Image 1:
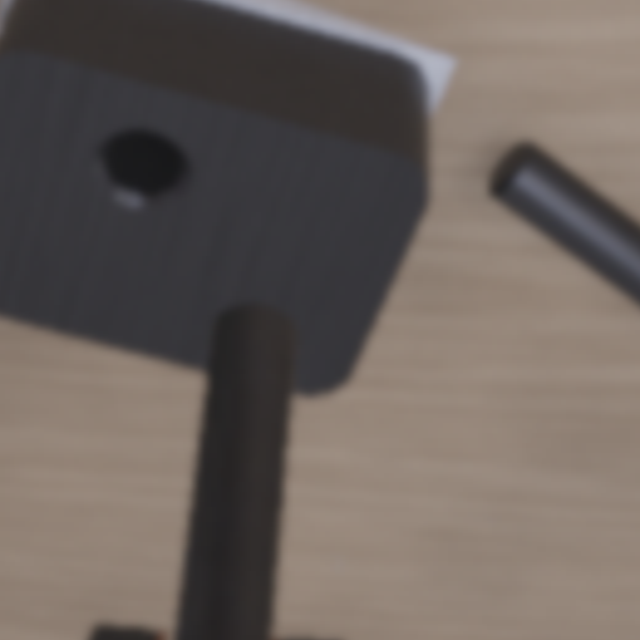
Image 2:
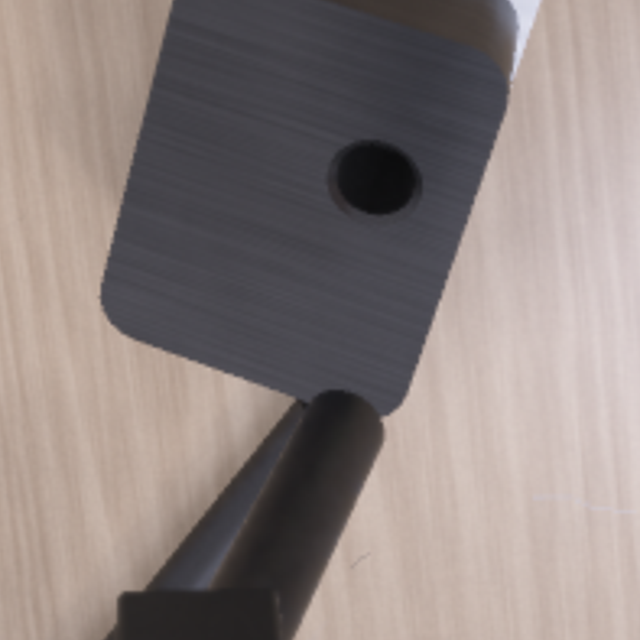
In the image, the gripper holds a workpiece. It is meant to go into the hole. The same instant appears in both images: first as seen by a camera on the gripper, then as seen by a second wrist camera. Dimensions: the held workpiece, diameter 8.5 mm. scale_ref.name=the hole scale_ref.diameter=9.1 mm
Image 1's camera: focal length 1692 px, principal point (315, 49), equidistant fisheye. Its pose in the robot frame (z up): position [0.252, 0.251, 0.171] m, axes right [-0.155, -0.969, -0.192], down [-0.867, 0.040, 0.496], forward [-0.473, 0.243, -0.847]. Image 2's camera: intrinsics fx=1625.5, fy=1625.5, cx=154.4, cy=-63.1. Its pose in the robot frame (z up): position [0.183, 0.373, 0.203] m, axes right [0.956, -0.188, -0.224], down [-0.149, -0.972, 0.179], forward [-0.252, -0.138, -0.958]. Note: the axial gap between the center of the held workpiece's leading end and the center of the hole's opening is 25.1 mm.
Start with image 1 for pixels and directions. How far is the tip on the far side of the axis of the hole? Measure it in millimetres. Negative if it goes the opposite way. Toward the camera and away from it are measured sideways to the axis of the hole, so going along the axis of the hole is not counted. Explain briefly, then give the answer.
Image 1: tip at (255, 326), hole at (142, 169)
Image 2: tip at (346, 421), hole at (374, 183)
Let g be the gap along the axis, d the offset away from image 1's camera, and s the offset to the right in image 1
s ≈ 14.2 mm
In image 1 it looks 12.6 mm out along the axis: 0.61 g + 0.79 d - 0.05 s = 12.6
In image 2 it looks 4.3 mm across the axis (right is positive): -0.99 d + 0.11 s = 4.3
Solving: g = 25.4 mm, d = -2.8 mm
Final answer: -2.8

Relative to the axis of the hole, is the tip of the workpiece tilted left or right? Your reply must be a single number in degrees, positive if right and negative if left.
-1

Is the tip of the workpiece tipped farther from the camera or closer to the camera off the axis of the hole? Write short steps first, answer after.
If it were straight, the workpiece would be seen about 43° from end-on
It's seen about 50° from end-on
Its back end leans 50 - 43 = 7° farther from the camera, so its tip points closer to the camera
Final answer: closer
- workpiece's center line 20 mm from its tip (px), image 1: (237, 494)
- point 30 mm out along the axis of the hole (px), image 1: (101, 355)
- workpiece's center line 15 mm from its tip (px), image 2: (302, 510)
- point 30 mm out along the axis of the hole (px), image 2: (332, 323)
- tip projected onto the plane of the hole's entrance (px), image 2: (379, 295)
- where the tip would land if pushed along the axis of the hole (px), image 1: (273, 171)

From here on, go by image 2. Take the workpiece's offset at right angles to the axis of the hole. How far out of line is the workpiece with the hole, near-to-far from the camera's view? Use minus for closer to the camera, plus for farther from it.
+13.9 mm

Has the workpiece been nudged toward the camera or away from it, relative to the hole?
Away from it

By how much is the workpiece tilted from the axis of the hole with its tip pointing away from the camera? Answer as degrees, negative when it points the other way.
-2

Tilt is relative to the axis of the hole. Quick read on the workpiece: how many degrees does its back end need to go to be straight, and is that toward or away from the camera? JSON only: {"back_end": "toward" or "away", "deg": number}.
{"back_end": "toward", "deg": 2}

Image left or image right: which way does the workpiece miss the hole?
Image right

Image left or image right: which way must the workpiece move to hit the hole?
Image left

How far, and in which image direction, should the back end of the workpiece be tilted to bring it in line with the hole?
8° to the right

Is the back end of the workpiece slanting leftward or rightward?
It slants leftward.
